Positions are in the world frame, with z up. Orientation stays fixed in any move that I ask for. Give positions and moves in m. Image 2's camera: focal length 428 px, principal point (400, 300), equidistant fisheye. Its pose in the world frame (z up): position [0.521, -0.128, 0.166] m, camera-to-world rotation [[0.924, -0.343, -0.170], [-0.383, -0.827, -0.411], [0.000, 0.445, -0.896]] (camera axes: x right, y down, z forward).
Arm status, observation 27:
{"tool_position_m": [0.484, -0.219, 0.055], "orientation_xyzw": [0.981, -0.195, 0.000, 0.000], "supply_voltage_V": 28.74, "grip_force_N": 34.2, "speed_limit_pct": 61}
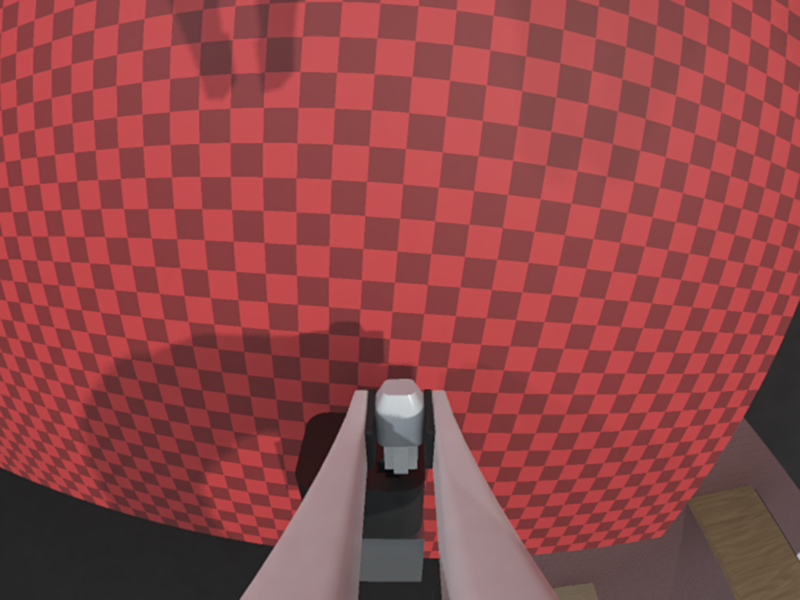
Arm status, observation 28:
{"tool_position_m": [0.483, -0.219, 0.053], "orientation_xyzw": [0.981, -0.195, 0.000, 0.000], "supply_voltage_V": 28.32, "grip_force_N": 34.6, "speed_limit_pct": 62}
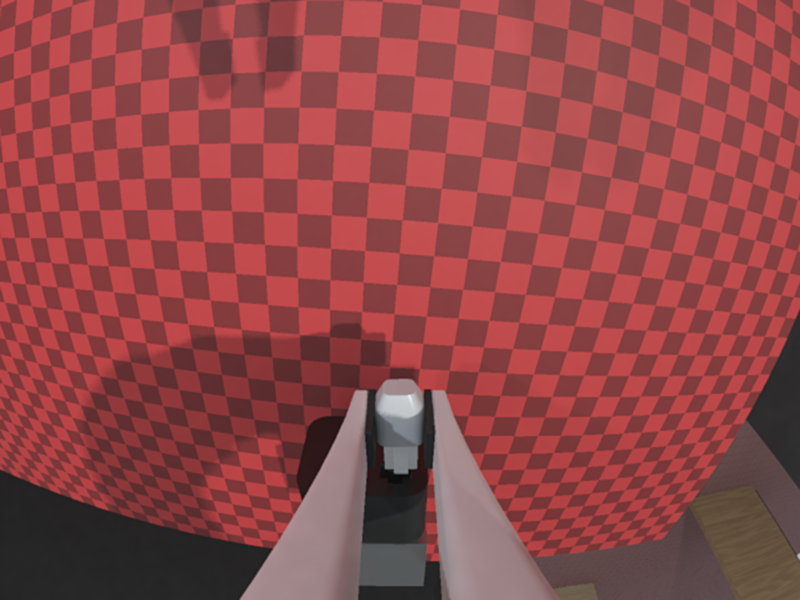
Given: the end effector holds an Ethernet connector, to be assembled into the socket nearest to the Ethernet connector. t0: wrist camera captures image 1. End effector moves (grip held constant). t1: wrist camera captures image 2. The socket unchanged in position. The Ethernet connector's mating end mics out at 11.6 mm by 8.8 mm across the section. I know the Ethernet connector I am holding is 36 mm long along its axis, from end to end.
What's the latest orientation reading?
[0.981, -0.195, 0.000, 0.000]
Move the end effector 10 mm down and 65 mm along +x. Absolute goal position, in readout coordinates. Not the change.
[0.548, -0.219, 0.043]
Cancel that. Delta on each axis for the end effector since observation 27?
[-0.001, 0.000, -0.002]
